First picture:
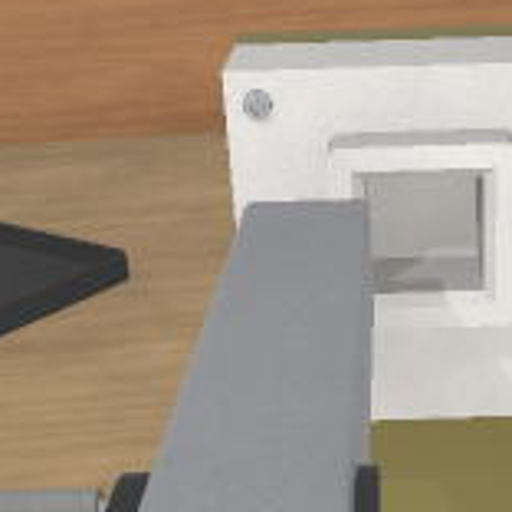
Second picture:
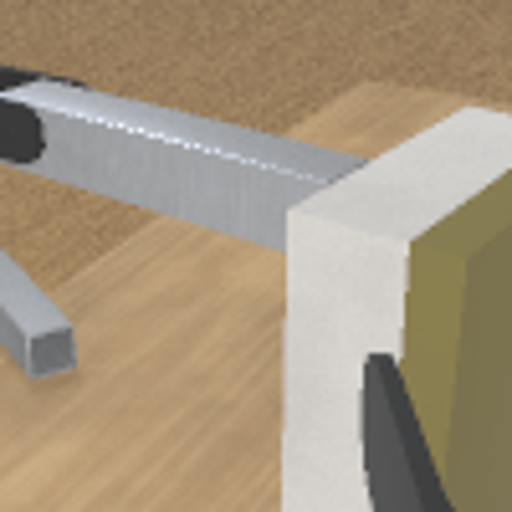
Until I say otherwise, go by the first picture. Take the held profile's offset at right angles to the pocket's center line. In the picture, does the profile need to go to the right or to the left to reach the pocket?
It needs to go to the right.
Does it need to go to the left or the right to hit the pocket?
right
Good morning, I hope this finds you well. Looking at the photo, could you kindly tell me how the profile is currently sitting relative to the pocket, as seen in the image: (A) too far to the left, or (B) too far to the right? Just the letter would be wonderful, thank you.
A
